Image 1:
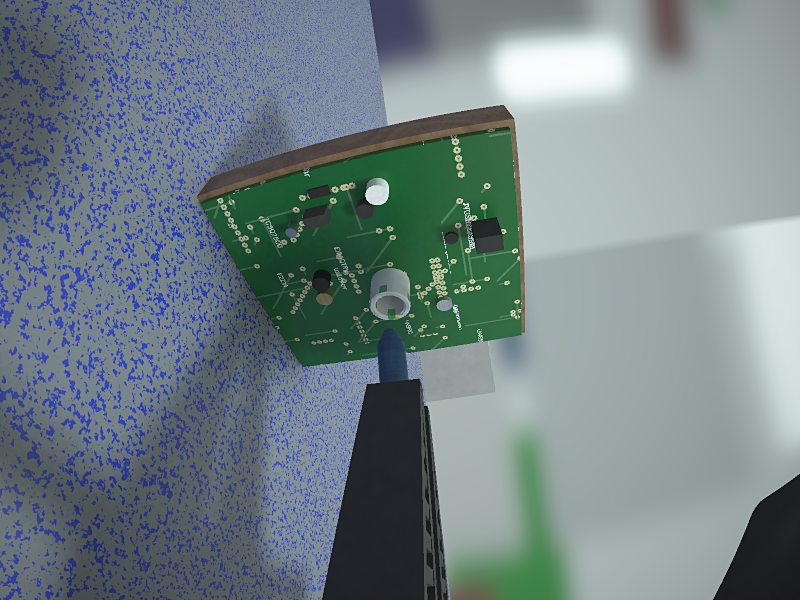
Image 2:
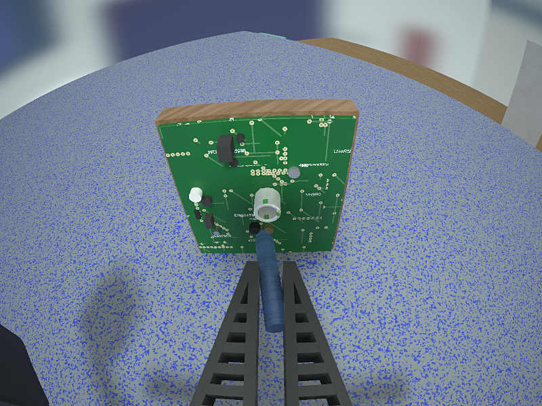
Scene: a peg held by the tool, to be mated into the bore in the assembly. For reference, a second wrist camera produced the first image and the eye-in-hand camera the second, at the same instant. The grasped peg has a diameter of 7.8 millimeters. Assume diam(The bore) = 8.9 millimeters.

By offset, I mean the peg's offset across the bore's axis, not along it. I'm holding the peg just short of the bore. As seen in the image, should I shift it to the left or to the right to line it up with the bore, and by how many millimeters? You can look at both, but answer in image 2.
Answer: To the right, 2 mm
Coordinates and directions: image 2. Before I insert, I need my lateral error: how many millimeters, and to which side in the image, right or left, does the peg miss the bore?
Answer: 2 mm, left
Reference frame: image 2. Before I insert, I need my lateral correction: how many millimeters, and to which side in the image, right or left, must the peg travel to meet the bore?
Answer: 2 mm, right
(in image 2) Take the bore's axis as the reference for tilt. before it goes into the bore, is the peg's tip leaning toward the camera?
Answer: no
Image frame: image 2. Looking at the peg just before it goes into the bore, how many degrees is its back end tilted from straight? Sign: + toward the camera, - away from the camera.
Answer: +4°
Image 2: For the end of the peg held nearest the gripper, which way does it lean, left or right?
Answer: right
